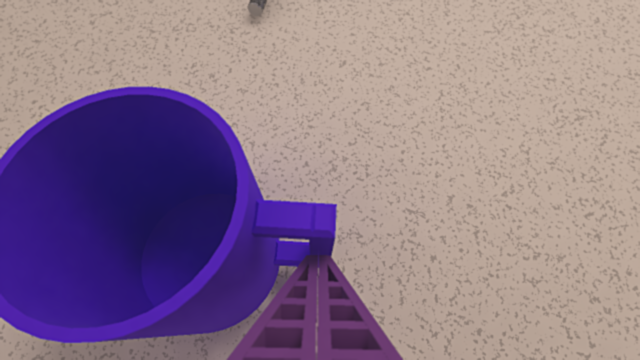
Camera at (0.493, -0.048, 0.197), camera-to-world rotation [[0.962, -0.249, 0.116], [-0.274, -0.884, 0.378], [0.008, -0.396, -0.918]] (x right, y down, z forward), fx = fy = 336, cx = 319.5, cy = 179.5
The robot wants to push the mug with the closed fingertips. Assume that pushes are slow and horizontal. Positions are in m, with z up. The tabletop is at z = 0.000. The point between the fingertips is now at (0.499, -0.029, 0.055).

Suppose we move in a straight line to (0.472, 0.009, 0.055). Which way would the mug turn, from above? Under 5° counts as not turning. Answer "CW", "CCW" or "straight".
CCW

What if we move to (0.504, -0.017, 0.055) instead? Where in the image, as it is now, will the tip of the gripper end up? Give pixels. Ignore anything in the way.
(320, 240)

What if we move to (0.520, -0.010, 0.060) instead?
(353, 213)
